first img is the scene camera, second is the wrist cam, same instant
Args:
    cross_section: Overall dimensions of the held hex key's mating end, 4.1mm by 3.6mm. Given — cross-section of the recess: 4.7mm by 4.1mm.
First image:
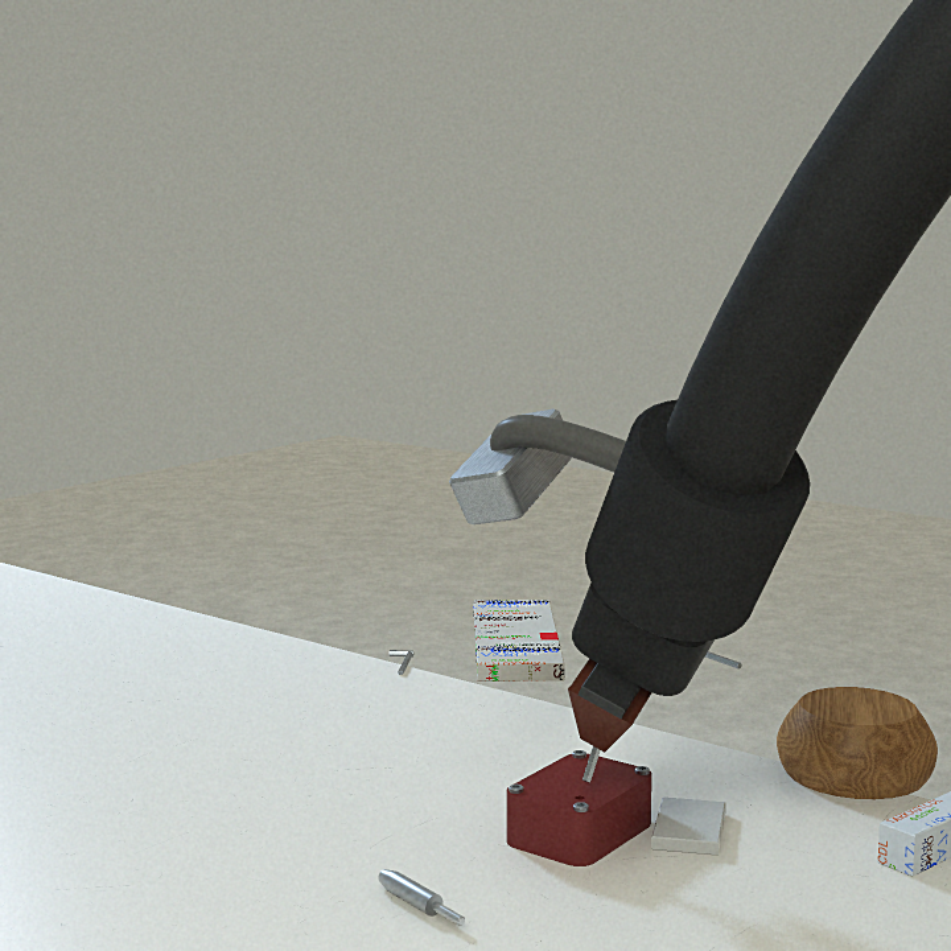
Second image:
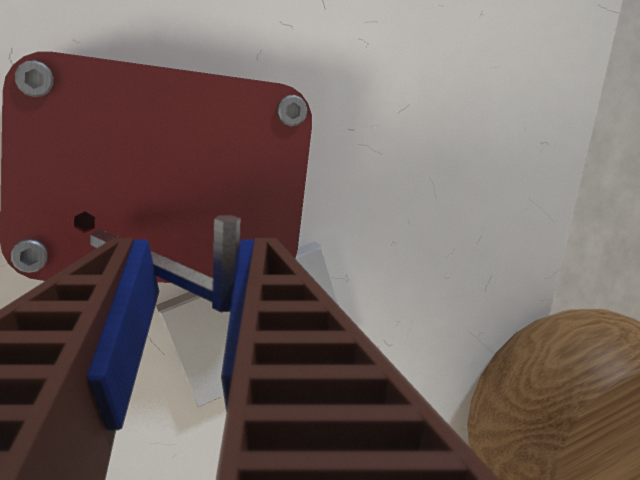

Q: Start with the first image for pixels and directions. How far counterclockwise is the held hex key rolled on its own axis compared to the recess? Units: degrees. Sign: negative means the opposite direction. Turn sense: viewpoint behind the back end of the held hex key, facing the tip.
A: 6
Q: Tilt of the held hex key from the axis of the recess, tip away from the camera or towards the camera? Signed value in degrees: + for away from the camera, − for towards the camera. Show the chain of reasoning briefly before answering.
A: If it were straight, the held hex key would be seen about 68° from end-on
It's seen about 92° from end-on
Its back end leans 92 - 68 = 24° away from the camera, so its tip points towards the camera
Answer: -24
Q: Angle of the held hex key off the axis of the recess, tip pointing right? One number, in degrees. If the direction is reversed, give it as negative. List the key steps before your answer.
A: Tip at [585, 781]
10 mm back along its center line: [592, 759]
If it were straight, that would be at [586, 760]
The difference has a component of 6.9 px right
At about 2.26 px/mm, that's 6.9 / 2.26 = 3.1 mm
Its back end leans asin(3.1 / 10) = 18° that way, so its tip points left
Answer: -18
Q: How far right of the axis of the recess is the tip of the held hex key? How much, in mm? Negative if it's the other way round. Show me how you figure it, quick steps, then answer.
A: Tip at [585, 781], recess at [579, 797]
Gap along the axis ≈ 7.2 mm
Pushed straight in, it lands at [585, 796]
Its miss has a component of 6.0 px right
Scale that way ≈ 2.26 px/mm
Offset = 6.0 / 2.26 = 2.7 mm
Answer: 2.7
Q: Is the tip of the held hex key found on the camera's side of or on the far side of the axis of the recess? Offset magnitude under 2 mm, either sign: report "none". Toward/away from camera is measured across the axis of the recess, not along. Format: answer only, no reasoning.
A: none
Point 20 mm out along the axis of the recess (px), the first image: [580, 755]
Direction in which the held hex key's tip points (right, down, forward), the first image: [-0.33, 0.92, -0.21]
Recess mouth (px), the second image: [84, 222]
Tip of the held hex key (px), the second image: [97, 237]
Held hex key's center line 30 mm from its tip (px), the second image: [196, 282]
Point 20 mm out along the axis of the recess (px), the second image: [86, 244]
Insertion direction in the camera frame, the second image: [-0.35, -0.23, 0.91]
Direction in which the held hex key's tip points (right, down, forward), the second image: [-0.76, -0.26, 0.60]
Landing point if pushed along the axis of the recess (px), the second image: [96, 230]
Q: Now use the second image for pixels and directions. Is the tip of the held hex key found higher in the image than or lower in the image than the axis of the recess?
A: Lower
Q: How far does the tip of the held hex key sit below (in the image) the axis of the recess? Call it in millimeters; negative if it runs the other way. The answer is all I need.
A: 1.9
